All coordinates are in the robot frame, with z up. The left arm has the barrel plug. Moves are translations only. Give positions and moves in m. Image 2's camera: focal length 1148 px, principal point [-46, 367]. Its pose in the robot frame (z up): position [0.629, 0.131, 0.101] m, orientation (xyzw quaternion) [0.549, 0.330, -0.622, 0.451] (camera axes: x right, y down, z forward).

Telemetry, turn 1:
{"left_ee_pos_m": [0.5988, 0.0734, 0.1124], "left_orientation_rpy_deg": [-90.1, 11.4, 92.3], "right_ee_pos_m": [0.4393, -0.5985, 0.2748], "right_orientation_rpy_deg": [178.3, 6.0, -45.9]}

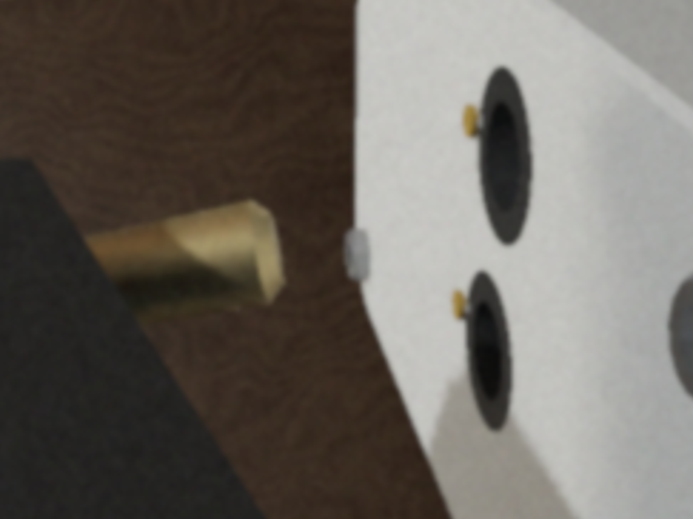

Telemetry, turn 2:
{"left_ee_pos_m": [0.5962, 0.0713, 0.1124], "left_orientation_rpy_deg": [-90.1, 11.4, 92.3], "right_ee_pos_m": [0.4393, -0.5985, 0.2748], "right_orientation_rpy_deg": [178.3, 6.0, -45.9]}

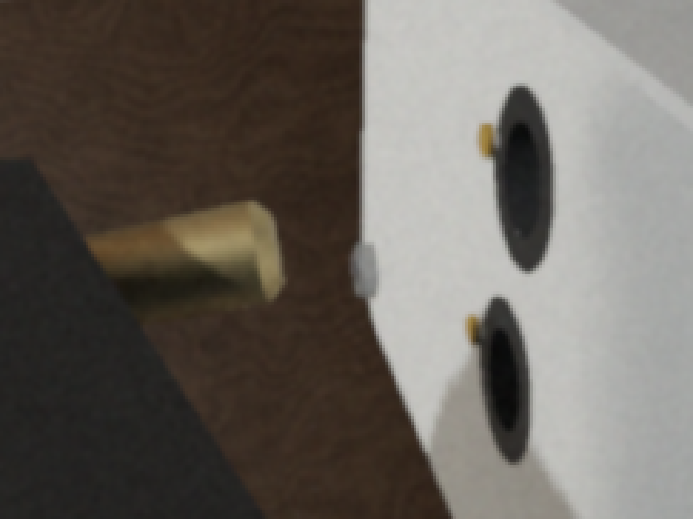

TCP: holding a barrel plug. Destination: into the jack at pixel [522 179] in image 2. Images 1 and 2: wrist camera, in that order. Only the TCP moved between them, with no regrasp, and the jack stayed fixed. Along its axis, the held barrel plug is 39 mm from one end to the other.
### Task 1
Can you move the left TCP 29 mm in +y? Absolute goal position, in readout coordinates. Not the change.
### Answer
[0.5962, 0.1003, 0.1124]
